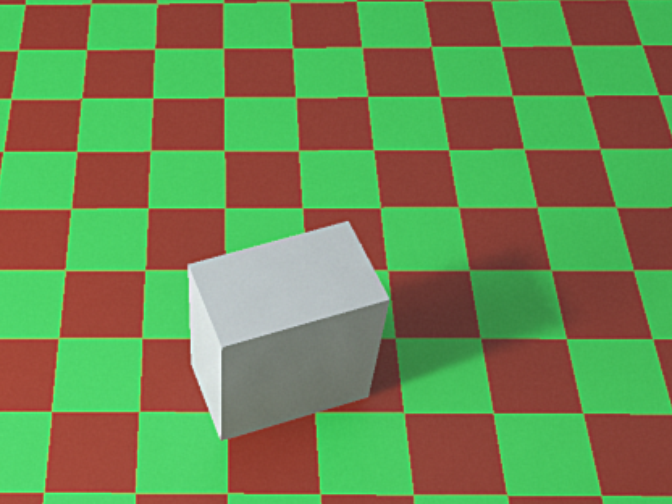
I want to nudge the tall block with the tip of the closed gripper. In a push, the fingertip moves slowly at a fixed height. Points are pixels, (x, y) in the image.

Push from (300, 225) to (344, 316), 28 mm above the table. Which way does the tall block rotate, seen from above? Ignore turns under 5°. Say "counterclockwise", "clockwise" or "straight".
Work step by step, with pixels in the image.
In the image, it goes mostly down.
The center of mass is at (282, 334). Projected to the push's height, it's at (282, 339).
The push's line passes right of the center of mass.
Pushing down, right of the center of mass, turns it clockwise.
Answer: clockwise
